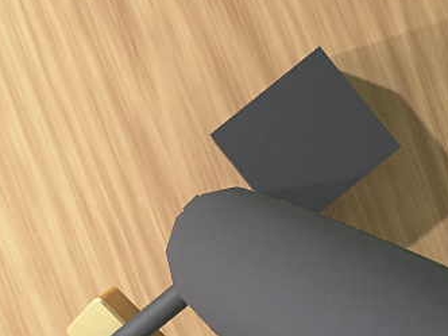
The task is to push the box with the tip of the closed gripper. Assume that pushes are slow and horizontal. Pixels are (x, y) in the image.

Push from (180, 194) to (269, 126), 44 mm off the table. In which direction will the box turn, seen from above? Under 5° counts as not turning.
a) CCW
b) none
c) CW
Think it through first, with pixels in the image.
In the image, it goes mostly right.
The center of mass is at (304, 144).
The push's line passes above the center of mass.
Pushing right, above the center of mass, turns it clockwise.
Answer: c
